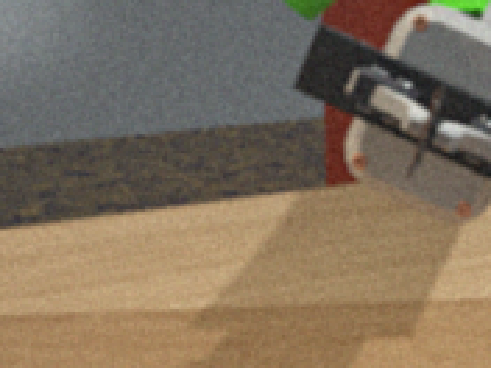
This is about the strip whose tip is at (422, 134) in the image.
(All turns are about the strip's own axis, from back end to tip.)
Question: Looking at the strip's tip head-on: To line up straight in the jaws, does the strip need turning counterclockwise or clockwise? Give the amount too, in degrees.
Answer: 5 degrees clockwise

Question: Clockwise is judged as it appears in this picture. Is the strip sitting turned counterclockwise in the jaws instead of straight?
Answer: Yes

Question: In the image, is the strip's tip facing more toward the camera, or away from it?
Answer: Toward

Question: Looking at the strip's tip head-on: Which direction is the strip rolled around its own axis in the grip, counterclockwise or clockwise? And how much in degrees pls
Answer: 5 degrees counterclockwise
